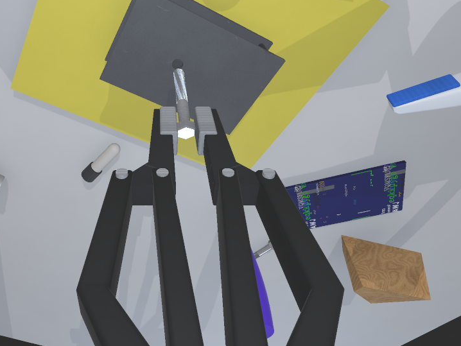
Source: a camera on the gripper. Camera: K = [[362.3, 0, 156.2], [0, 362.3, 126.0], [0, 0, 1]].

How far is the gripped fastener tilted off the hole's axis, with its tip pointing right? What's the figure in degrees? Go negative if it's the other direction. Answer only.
0
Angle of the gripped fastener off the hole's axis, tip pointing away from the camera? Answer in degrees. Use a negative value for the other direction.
-16
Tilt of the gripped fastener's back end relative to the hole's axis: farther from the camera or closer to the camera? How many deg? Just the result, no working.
16° farther
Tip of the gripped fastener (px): (178,72)
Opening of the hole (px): (177,64)
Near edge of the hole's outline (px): (176,58)
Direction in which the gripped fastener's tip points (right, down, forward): [-0.04, -0.77, 0.64]
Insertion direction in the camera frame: [0.00, -0.57, 0.82]
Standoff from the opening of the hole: 11 mm
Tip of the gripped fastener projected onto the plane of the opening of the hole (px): (177,64)
